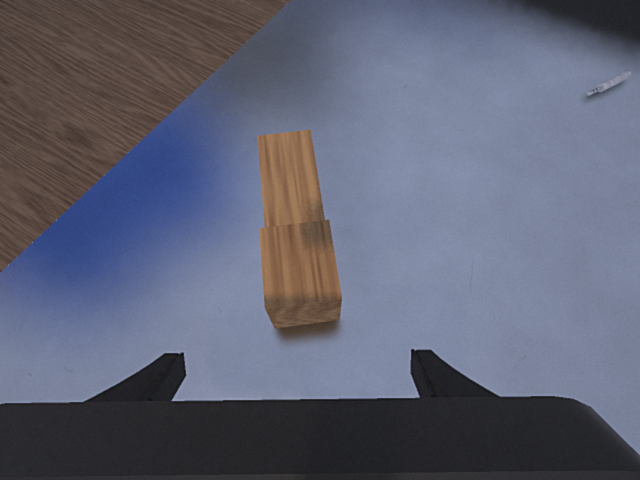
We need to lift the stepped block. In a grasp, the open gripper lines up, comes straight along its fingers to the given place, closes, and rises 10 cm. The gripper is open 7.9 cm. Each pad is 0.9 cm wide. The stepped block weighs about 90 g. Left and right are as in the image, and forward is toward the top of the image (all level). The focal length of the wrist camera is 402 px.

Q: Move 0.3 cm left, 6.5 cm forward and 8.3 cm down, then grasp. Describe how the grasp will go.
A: It's held firmly, and lifts cleanly.

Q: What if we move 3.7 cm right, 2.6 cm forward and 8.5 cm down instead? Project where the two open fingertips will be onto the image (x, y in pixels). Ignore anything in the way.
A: (304, 341) and (444, 339)

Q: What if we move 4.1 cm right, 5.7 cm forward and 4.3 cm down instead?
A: (308, 261) and (464, 259)

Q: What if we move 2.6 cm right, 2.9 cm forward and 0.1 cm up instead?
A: (264, 284) and (472, 280)
